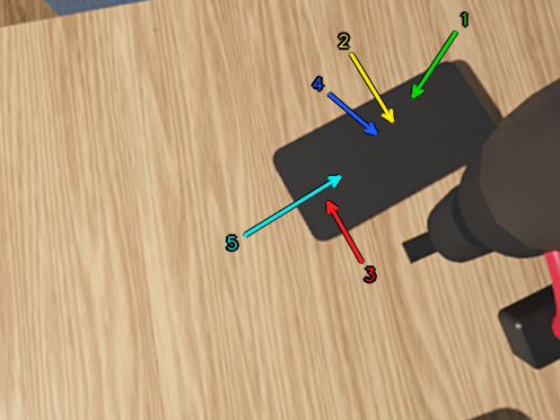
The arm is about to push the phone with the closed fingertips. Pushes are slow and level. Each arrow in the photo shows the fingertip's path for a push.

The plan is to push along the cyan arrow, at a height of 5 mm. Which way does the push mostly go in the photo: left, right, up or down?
right

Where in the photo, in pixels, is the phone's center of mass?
(386, 148)

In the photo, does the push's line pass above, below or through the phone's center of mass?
Through it

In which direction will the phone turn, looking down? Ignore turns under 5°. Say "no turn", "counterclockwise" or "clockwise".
no turn
